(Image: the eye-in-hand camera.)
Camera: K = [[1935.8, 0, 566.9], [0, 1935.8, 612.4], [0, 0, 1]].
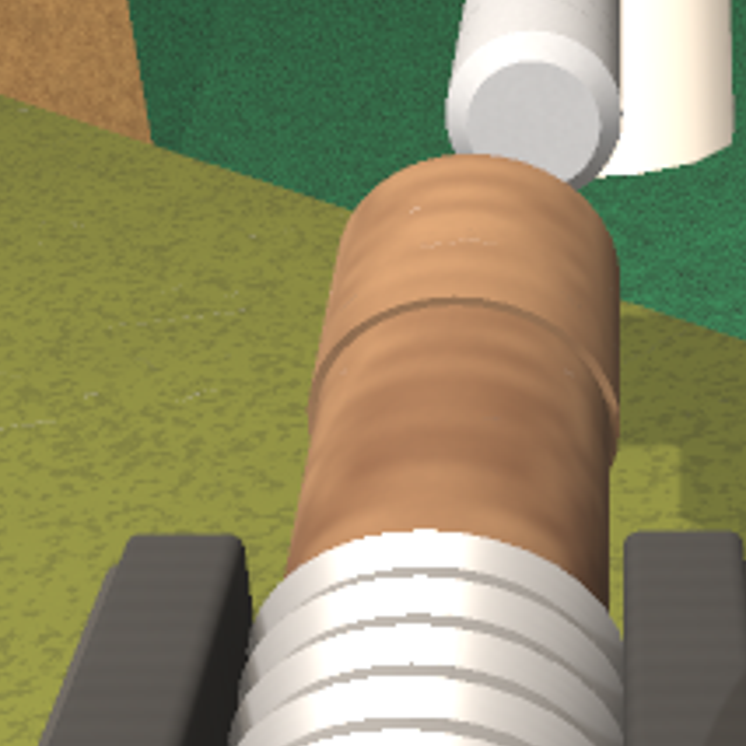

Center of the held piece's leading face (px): (478, 278)
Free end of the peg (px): (533, 126)
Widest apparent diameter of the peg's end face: 134 px
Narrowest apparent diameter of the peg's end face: 127 px
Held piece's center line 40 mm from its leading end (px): (442, 637)
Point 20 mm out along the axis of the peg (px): (525, 221)
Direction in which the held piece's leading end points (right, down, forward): [0.02, -0.68, 0.73]
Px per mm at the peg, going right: 11.2
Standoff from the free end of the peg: 31 mm
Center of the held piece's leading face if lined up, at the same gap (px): (520, 280)
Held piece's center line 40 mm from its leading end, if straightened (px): (441, 577)

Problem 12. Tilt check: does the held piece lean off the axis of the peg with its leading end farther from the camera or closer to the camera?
Closer

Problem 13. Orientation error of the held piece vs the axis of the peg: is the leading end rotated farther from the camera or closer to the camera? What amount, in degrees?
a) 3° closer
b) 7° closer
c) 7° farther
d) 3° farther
b
